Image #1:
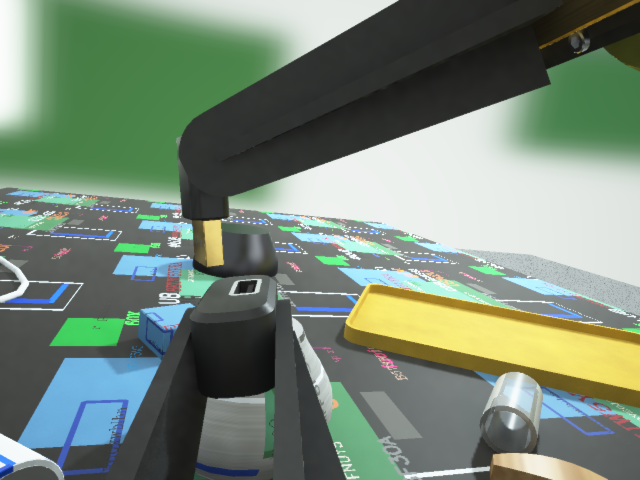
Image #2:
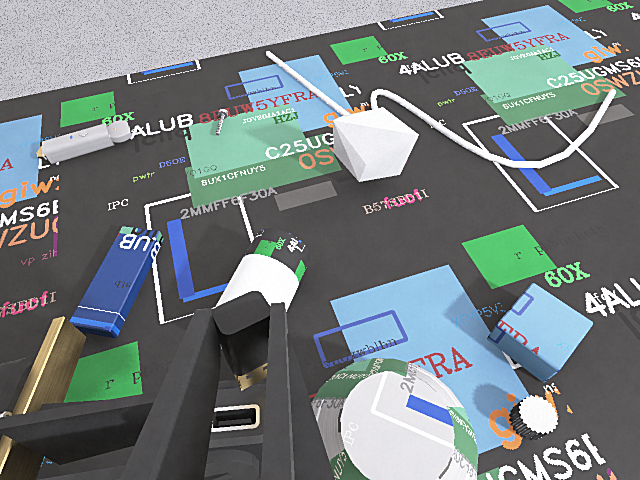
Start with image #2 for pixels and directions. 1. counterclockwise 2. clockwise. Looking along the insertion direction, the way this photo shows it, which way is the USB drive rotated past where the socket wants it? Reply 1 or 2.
1

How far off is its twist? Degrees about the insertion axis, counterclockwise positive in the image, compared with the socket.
+25.7

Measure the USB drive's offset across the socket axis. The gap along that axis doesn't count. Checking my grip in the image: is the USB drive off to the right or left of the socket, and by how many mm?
Right, 9.4 mm

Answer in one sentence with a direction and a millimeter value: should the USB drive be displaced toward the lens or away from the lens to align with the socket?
It should be displaced 7.8 mm toward the lens.

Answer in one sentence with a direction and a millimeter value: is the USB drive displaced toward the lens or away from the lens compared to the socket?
It is displaced 7.8 mm away from the lens.

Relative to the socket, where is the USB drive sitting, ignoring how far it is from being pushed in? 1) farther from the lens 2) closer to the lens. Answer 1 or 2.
1

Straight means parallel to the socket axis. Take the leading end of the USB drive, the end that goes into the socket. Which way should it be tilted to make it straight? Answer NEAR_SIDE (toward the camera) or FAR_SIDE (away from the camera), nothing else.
NEAR_SIDE

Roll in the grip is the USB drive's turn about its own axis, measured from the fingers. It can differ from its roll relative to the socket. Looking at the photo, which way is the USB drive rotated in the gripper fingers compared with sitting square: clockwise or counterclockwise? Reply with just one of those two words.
counterclockwise

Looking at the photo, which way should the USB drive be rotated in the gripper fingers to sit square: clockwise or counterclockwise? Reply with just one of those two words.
clockwise
